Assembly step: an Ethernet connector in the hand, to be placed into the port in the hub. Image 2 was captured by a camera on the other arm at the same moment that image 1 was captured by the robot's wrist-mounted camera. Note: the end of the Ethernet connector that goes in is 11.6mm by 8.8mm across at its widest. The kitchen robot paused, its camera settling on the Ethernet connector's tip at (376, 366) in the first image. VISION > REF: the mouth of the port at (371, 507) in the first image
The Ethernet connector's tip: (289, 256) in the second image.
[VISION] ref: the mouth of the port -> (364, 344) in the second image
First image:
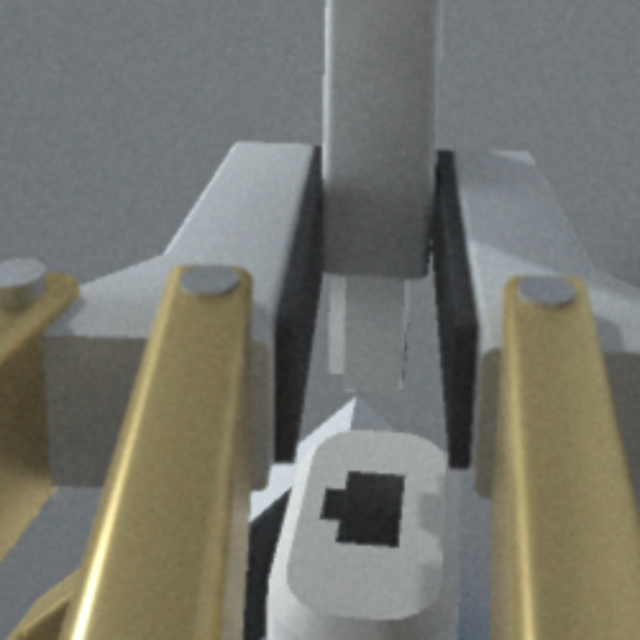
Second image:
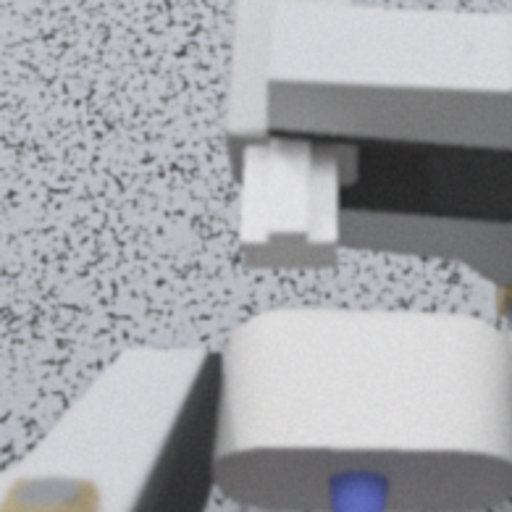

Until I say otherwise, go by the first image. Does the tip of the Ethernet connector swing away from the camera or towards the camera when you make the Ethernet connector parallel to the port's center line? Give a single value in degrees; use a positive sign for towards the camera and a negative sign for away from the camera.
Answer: -3

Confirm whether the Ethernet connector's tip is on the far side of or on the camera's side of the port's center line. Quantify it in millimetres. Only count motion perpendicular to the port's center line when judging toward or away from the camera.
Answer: 10 mm to the far side

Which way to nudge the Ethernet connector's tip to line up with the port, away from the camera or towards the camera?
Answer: towards

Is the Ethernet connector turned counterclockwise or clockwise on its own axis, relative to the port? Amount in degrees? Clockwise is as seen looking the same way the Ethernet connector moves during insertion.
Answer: 1 degree clockwise
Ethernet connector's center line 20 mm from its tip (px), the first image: (381, 208)
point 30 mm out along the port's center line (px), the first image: (380, 264)
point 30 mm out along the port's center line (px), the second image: (371, 148)
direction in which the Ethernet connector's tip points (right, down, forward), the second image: [0.05, 0.83, -0.56]
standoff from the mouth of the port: 12 mm
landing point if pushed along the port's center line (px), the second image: (282, 339)
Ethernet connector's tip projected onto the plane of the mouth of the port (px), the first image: (374, 452)
